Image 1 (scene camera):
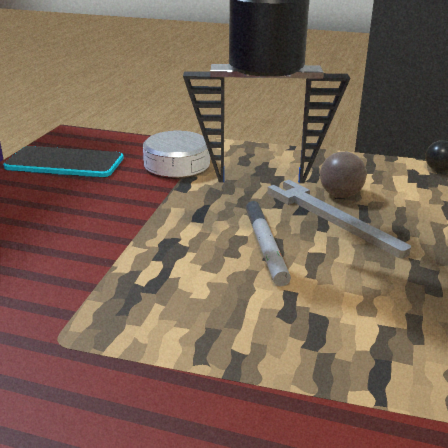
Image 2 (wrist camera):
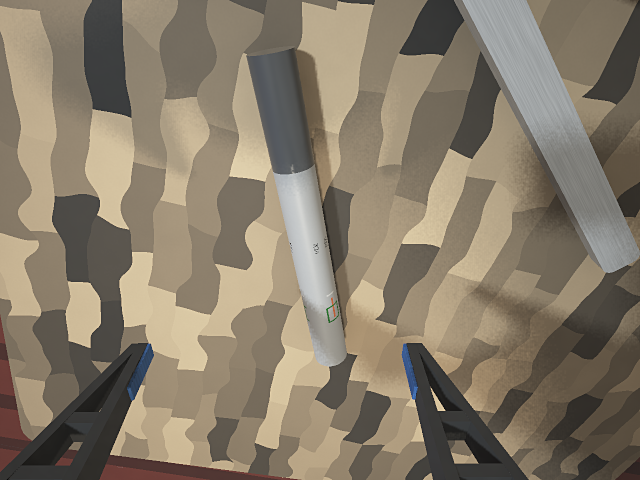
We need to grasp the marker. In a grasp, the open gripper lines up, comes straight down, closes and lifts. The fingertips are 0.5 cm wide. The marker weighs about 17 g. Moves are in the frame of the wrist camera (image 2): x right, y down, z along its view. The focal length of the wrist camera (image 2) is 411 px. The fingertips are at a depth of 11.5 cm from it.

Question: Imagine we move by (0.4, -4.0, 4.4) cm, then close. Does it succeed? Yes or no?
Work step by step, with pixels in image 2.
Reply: Open fingertips: (209, 215) and (390, 215)
Their height above the table: 1.4 cm
Way in: clear.
The fingers overlap it by 0.2 cm from their tips.
They meet a corner or a slope.
That's too steep for friction to hold.
Answer: No

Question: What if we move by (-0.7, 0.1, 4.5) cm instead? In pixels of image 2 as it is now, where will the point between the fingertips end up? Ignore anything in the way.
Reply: (272, 320)

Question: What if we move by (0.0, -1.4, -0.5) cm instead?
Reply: (276, 302)

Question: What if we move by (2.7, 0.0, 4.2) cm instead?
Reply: (360, 320)

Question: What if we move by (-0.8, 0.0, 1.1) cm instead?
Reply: (256, 339)

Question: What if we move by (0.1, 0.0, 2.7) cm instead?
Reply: (290, 328)

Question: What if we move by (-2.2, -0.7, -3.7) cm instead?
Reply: (144, 363)

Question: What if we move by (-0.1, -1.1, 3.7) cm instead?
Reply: (284, 292)
